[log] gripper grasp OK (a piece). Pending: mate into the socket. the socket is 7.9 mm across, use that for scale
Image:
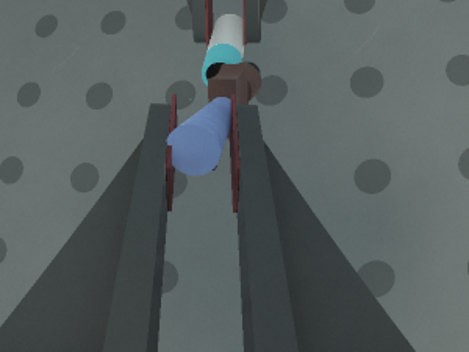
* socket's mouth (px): (220, 75)
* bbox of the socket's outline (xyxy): [206, 63, 233, 86]
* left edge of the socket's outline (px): (207, 72)
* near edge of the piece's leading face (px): (250, 61)
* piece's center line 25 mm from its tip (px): (230, 97)
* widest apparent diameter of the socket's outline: 27 px
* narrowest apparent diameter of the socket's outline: 23 px
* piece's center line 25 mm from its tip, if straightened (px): (240, 126)
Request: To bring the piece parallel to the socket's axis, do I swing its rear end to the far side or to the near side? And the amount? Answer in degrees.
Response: far side, 16.7 deg
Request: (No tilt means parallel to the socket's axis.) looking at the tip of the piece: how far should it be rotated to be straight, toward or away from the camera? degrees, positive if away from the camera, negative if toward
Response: -16.7°
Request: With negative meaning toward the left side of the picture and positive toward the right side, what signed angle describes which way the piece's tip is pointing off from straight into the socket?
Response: +8.0°
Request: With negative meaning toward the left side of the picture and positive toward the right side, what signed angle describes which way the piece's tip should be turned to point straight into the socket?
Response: -8.0°
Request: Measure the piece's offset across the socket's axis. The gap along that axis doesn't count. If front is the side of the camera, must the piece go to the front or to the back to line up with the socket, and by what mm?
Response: To the back, 4 mm.
